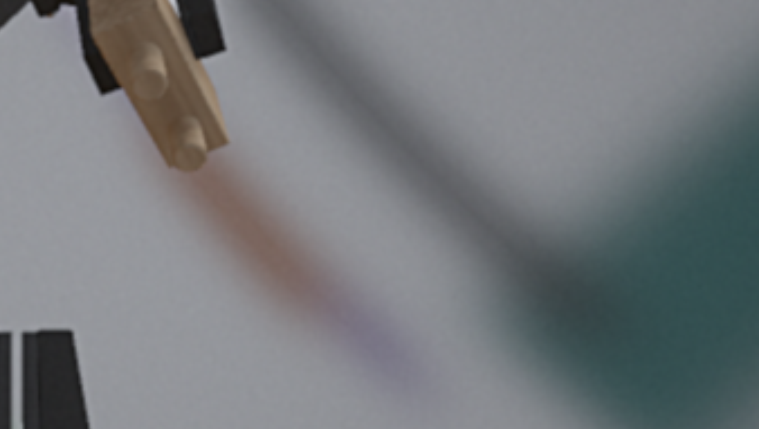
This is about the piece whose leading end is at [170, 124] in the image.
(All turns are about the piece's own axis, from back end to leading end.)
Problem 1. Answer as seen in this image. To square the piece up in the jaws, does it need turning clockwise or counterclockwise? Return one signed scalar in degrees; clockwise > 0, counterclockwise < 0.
5

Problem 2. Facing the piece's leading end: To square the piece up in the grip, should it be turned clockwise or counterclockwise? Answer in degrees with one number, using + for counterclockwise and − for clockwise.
-5
